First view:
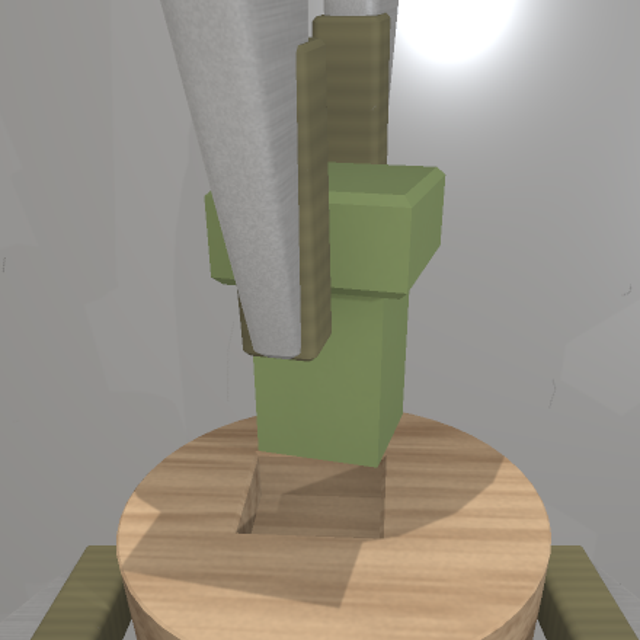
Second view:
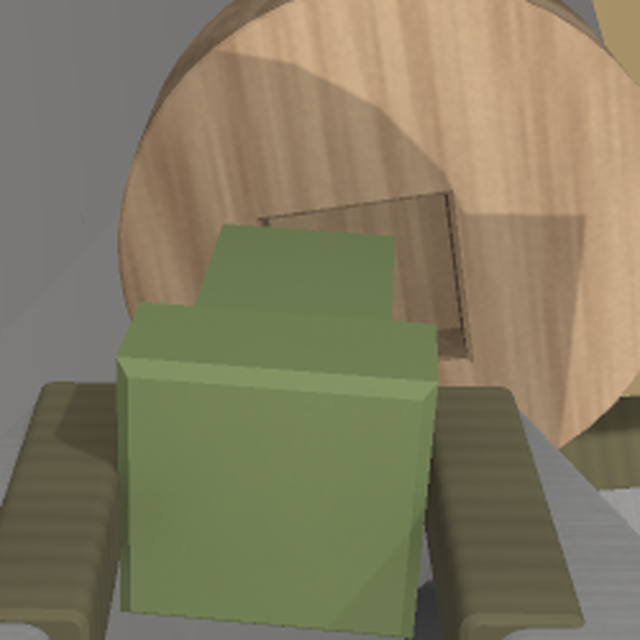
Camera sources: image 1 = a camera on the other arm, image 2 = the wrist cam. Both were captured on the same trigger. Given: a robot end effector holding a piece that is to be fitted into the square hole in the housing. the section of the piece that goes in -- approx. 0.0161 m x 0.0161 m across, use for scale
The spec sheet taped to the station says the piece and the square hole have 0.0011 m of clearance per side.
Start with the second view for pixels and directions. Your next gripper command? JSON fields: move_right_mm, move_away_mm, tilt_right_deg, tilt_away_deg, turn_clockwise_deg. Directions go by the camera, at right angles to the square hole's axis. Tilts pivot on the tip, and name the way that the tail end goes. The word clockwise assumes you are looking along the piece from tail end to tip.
{"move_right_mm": 6.2, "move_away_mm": 1.7, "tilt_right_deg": 4, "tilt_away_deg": 0, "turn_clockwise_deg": -12}

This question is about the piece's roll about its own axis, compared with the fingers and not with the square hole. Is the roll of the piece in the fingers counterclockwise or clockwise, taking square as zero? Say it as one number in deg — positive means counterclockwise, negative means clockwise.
-1
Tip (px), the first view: (333, 431)
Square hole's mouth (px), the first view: (313, 491)
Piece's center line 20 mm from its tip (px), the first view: (334, 288)
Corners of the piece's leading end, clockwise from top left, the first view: (297, 401), (402, 414), (377, 467), (258, 450)
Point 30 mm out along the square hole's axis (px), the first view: (306, 276)
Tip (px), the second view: (304, 306)
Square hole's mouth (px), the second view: (367, 293)
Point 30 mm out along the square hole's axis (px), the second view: (381, 459)
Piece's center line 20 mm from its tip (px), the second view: (285, 416)
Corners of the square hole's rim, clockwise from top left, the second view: (261, 222), (448, 195), (468, 360), (291, 384)
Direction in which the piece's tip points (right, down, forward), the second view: [0.09, -0.41, 0.91]
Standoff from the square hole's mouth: 0.59 cm
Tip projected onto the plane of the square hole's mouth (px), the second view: (304, 280)
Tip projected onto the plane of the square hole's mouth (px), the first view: (334, 467)

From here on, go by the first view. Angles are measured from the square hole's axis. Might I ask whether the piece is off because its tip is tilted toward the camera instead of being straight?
Yes

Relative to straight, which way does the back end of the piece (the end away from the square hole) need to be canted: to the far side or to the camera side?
Camera side
